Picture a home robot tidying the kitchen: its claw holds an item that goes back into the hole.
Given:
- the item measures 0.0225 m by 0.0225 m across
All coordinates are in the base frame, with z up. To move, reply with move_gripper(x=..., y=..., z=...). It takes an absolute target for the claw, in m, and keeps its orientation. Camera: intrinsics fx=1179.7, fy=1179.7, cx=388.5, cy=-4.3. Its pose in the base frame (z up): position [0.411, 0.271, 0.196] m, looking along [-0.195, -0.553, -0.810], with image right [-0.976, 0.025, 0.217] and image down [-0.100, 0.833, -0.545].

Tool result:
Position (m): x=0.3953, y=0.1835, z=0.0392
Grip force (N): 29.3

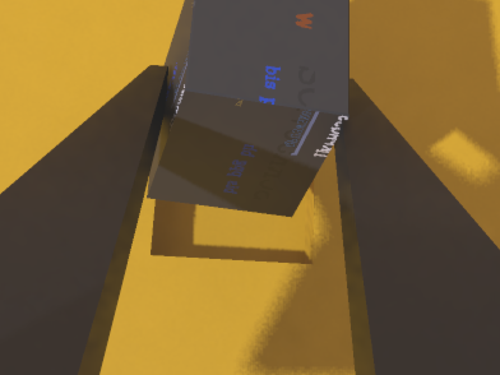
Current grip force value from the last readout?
29.3 N
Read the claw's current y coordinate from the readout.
0.1835 m
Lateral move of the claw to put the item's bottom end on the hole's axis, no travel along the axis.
move_gripper(x=0.3917, y=0.1832, z=0.0392)
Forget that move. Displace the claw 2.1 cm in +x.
move_gripper(x=0.4163, y=0.1835, z=0.0392)
